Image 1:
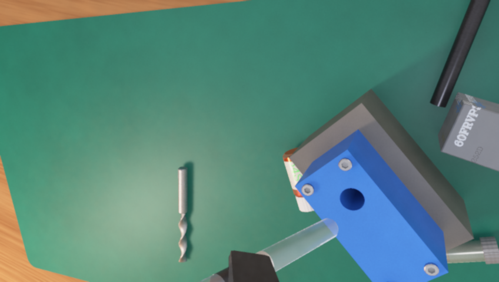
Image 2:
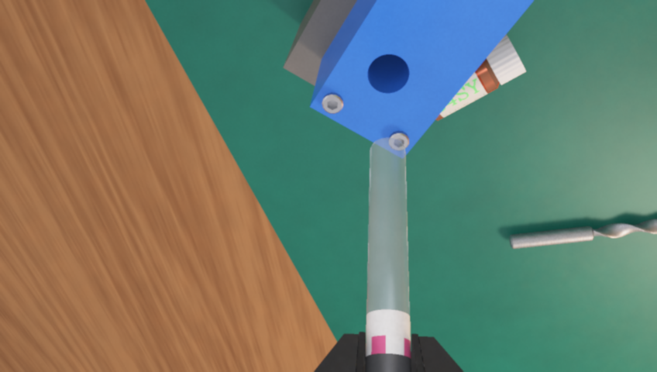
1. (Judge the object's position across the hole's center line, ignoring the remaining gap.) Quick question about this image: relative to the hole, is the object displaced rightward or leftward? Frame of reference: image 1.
It's displaced leftward.
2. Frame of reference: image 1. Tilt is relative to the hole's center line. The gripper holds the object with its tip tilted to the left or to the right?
The tip is tilted to the right.
